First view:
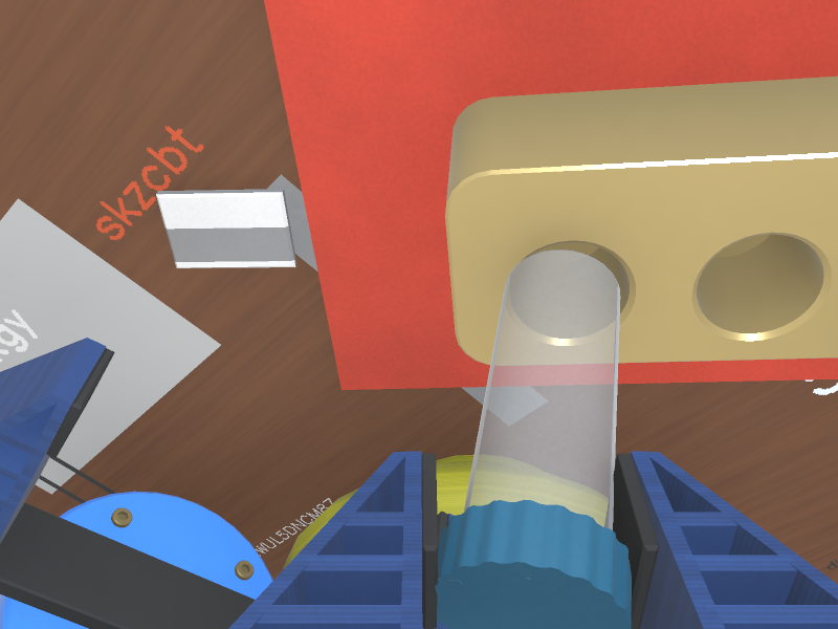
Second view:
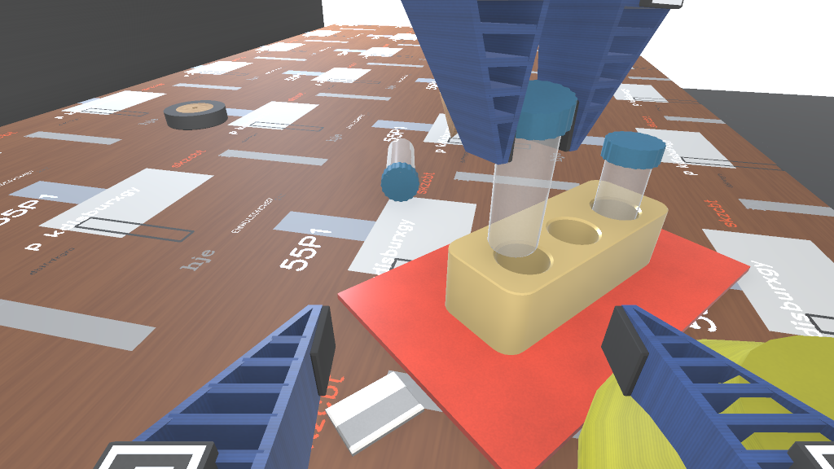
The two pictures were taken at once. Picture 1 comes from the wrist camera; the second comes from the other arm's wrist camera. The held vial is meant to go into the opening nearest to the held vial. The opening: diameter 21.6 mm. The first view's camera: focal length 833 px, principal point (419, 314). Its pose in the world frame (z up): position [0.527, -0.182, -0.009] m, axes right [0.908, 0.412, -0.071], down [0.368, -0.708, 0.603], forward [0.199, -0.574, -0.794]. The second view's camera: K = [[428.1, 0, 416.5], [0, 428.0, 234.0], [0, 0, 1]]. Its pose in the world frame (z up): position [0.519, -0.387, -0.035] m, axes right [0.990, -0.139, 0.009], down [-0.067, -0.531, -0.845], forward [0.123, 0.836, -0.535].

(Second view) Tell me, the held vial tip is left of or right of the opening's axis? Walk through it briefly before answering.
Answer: Leading end at (512, 241), opening at (523, 256)
Gap along the axis ≈ 5.2 mm
Pushed straight in, it lands at (510, 252)
Its miss has a component of 12.7 px left
Scale that way ≈ 2.56 px/mm
Offset = 12.7 / 2.56 = 5.0 mm
So: Left
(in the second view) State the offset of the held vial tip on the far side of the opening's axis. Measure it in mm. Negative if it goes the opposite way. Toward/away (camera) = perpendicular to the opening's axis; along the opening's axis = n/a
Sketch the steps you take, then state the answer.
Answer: The second view: leading end at (512, 241), opening at (523, 256)
The first view: leading end at (562, 290), opening at (569, 295)
Let g be the gap along the axis, d the offset away from the second view's camera, and s the offset to the right in the second view
s ≈ -5.0 mm
In the second view it looks 5.1 mm out along the axis: 0.83 g + 0.56 d + 0.01 s = 5.1
In the first view it looks -1.2 mm across the axis (right is positive): 0.87 d + 0.49 s = -1.2
Solving: g = 5.2 mm, d = 1.4 mm
So: 1.4
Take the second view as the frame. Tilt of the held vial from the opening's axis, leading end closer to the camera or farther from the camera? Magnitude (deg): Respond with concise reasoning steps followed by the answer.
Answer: If it were straight, the held vial would be seen about 58° from end-on
It's seen about 48° from end-on
Its tail end leans 58 - 48 = 10° closer to the camera, so its leading end points farther from the camera
So: 10° farther
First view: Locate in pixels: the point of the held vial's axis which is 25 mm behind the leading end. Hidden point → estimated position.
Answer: (550, 399)
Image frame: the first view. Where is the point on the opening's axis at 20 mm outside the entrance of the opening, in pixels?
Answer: (578, 367)
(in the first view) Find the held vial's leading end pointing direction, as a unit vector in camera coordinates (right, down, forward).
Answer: [0.19, -0.68, 0.71]
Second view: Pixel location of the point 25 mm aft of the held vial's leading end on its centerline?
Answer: (520, 190)
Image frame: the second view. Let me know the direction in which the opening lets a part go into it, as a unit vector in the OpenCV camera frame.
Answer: [-0.01, 0.84, 0.53]
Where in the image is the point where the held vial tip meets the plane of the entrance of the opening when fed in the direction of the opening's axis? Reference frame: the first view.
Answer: (560, 273)
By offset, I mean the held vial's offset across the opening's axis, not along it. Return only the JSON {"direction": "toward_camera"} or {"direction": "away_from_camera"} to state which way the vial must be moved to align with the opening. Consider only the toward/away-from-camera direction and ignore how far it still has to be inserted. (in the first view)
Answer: {"direction": "away_from_camera"}
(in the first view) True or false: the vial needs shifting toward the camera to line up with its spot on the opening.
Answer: False
